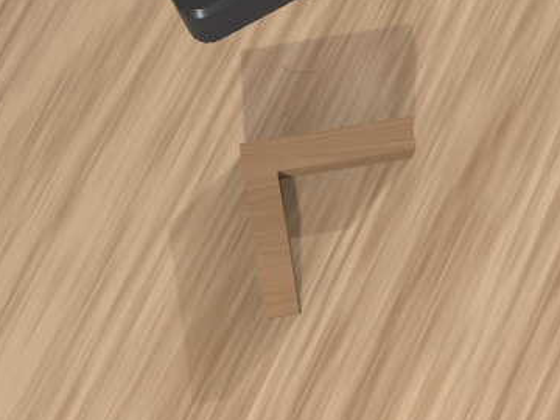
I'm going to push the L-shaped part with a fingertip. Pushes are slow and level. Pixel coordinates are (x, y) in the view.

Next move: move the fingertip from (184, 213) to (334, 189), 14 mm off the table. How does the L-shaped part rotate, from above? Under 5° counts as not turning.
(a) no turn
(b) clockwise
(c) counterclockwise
a

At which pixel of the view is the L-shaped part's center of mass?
(303, 193)

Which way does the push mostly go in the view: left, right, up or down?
right
